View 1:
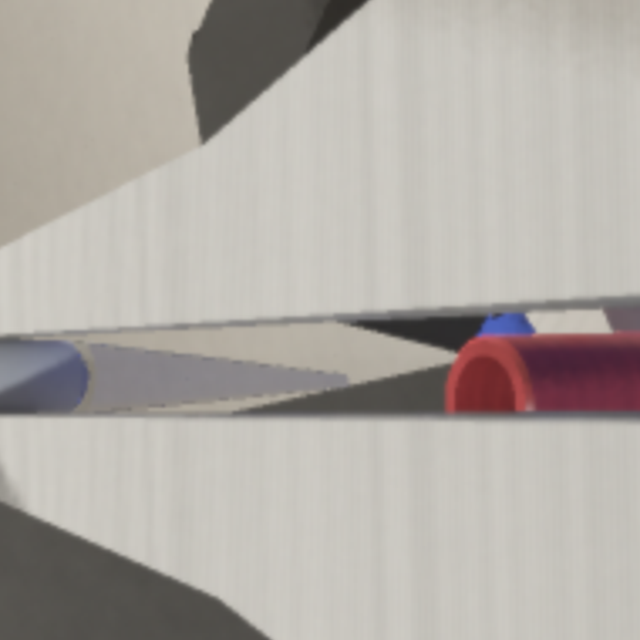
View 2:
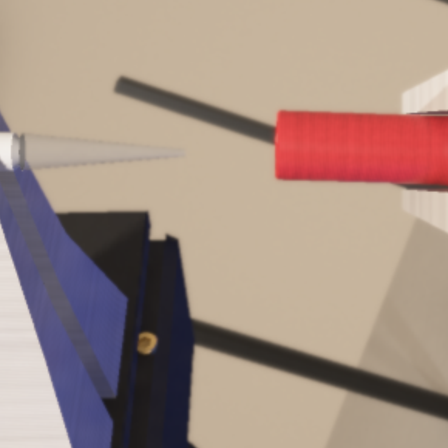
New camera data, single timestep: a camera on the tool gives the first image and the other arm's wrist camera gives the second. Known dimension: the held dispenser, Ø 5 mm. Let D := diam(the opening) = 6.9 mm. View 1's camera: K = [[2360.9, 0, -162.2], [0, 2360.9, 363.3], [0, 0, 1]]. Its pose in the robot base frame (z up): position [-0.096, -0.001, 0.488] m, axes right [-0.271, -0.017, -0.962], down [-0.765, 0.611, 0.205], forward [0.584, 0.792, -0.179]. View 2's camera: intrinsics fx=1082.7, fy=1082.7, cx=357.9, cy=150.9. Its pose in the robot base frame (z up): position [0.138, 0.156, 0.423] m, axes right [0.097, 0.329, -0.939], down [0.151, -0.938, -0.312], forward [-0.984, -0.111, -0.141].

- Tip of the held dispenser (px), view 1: (344, 380)
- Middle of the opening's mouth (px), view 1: (484, 402)
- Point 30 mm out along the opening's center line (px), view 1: (127, 414)
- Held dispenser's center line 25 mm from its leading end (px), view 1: (31, 377)
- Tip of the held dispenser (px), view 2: (185, 152)
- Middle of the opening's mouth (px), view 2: (275, 144)
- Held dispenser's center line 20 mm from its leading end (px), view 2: (34, 151)
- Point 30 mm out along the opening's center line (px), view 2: (54, 138)
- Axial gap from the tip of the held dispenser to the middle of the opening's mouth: 12.3 mm
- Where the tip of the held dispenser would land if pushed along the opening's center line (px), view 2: (275, 155)
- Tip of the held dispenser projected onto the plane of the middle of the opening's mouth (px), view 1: (485, 376)

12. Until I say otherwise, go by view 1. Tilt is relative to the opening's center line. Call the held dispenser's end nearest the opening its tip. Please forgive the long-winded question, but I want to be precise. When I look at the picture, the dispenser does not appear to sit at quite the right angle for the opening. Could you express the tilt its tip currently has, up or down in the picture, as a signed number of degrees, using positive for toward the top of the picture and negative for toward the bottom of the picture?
-2°

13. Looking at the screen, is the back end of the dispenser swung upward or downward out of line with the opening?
upward

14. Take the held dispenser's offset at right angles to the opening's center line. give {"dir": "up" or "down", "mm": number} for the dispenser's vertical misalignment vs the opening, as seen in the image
{"dir": "up", "mm": 1.8}

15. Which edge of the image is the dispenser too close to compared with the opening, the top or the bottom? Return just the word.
top

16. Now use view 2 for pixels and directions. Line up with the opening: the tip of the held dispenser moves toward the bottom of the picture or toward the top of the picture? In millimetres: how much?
Up, 1.5 mm

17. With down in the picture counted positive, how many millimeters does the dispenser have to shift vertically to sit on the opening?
-1.5 mm
